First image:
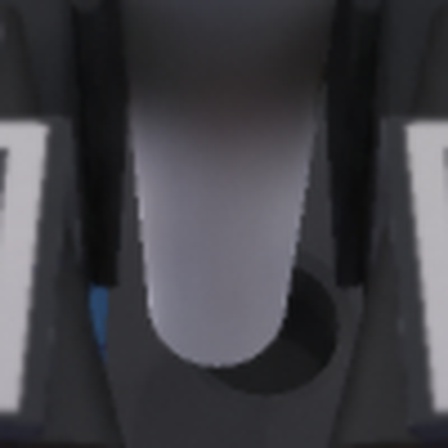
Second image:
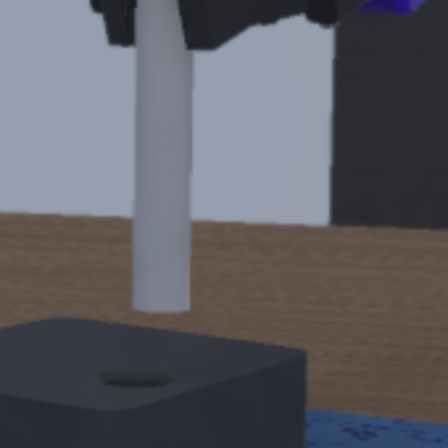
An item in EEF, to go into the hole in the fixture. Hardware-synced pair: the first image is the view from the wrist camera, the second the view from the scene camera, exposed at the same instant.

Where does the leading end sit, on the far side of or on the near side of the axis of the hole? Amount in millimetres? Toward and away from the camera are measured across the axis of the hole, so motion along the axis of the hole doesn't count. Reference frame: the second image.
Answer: near side, 1 mm
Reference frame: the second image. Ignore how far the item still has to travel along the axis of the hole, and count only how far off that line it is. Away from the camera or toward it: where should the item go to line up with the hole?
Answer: Away from it
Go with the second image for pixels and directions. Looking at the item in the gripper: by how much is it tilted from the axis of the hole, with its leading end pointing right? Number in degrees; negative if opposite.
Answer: 0
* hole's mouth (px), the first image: (266, 323)
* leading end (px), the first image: (217, 303)
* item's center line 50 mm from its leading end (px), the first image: (223, 117)
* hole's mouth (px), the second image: (135, 379)
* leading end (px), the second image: (160, 307)
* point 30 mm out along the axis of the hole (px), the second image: (137, 241)
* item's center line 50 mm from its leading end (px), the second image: (164, 74)
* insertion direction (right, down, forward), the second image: [-0.02, 1.00, 0.08]
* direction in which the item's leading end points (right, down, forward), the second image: [-0.01, 1.00, 0.08]
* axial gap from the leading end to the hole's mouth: 16 mm
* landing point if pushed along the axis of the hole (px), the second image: (159, 380)
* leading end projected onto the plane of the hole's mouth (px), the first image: (216, 342)
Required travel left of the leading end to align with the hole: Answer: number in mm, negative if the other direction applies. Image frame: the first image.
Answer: -5
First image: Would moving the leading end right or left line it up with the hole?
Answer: right
